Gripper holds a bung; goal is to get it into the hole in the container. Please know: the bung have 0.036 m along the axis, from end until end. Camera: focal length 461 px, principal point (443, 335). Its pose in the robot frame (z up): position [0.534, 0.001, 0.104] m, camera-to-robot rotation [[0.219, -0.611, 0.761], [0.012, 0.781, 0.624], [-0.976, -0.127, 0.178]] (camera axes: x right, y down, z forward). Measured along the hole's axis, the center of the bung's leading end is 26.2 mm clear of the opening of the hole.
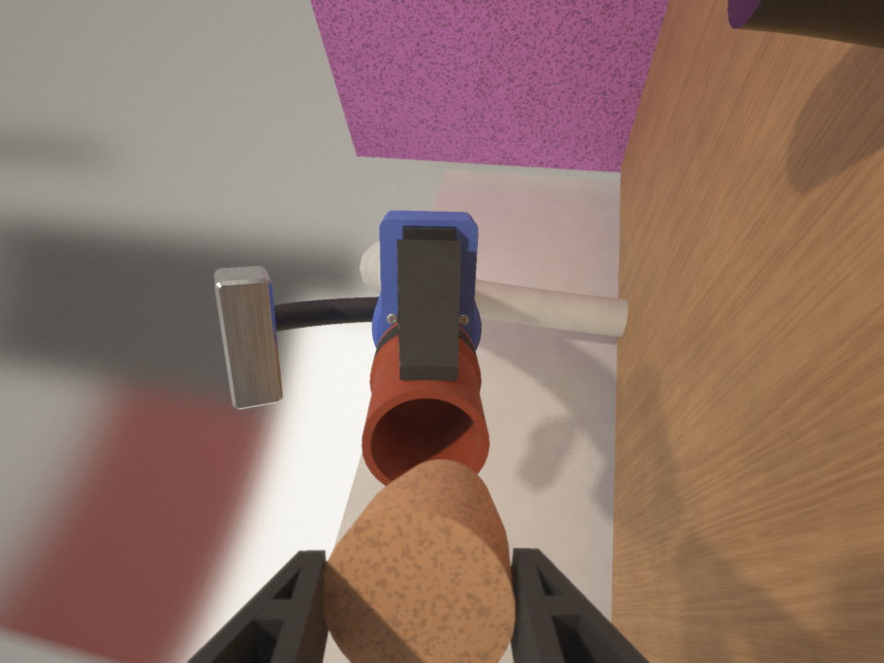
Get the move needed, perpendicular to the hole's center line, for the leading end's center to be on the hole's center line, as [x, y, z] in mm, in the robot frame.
[-1.2, 0.2, 4.3]
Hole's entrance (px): (425, 446)
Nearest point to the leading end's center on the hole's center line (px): (425, 508)
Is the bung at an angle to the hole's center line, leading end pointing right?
Yes
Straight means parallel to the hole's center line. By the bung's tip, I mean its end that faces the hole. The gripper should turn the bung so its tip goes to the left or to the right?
So the tip goes to the left.
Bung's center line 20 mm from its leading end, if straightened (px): (446, 574)
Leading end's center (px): (443, 506)
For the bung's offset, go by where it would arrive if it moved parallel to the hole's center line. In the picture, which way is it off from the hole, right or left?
right
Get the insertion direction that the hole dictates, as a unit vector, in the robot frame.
[0.93, 0.29, 0.25]
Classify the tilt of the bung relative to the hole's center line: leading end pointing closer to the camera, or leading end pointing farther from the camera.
Farther
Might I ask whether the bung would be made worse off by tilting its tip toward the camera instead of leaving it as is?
No
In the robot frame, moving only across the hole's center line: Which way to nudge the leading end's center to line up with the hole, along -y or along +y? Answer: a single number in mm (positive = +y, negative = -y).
0.2
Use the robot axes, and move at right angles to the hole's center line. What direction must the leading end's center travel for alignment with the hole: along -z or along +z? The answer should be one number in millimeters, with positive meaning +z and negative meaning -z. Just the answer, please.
4.3
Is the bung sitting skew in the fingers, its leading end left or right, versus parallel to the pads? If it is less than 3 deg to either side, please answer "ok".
Right
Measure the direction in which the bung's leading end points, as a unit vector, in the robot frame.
[0.84, 0.53, 0.06]
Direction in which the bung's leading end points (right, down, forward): [0.14, -0.11, 0.99]
